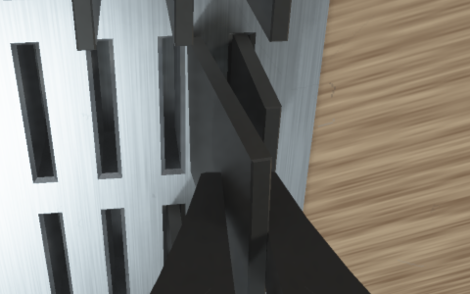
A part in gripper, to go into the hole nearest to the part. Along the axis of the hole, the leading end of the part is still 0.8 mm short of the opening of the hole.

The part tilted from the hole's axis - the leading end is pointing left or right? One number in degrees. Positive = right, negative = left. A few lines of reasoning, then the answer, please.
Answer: Leading end at (195, 107)
30 mm back along its center line: (252, 241)
If it were straight, that would be at (227, 255)
The difference has a component of 27.2 px right
At about 9.23 px/mm, that's 27.2 / 9.23 = 2.9 mm
Its tail end leans asin(2.9 / 30) = 6° that way, so its leading end points left
Answer: -6
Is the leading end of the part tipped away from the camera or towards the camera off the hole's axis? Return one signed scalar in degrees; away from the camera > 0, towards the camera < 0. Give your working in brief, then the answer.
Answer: Leading end at (195, 107)
30 mm back along its center line: (252, 241)
If it were straight, that would be at (227, 255)
The difference has a component of 7.8 px towards the camera
At about 6.63 px/mm, that's 7.8 / 6.63 = 1.2 mm
Its tail end leans asin(1.2 / 30) = 2° that way, so its leading end points away from the camera
Answer: 2
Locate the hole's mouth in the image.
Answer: (172, 110)
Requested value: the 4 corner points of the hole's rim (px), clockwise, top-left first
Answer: (162, 40), (180, 39), (181, 170), (165, 171)
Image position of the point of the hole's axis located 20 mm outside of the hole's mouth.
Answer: (185, 195)
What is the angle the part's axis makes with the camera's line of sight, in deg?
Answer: 32°
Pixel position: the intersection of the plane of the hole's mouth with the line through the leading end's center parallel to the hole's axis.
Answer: (194, 104)
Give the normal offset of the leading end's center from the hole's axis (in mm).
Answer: 3.6 mm
